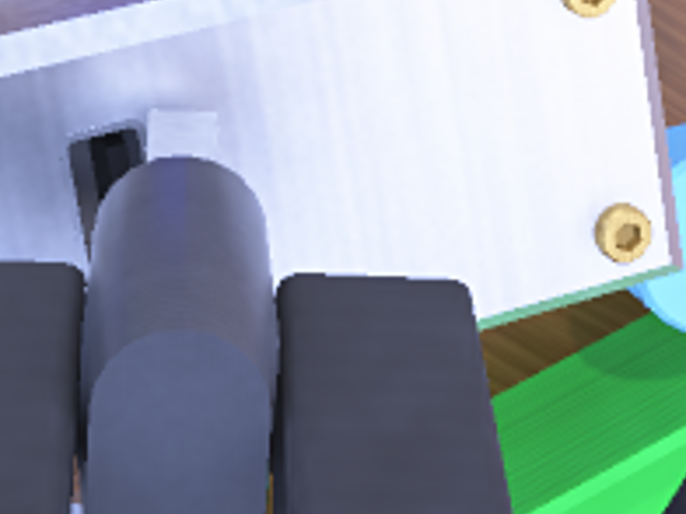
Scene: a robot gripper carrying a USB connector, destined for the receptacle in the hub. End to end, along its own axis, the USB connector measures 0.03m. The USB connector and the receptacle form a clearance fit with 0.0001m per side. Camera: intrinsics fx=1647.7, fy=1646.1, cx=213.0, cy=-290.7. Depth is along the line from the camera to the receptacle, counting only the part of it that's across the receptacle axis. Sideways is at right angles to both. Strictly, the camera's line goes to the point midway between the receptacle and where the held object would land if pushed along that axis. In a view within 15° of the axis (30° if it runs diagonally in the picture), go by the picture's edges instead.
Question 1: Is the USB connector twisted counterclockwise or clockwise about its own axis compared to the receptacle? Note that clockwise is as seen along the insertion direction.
Clockwise
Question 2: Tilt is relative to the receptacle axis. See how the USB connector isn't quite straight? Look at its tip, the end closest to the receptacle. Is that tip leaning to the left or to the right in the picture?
Right
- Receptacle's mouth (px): [117, 222]
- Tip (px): [178, 196]
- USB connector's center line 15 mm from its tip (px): [177, 312]
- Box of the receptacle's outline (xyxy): [66, 125, 167, 319]
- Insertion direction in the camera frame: [-0.23, -0.09, 0.97]
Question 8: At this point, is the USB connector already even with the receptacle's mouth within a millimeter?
Yes
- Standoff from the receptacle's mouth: 1.0 mm
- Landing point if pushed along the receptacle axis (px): [174, 190]
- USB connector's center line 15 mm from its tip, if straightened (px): [234, 295]
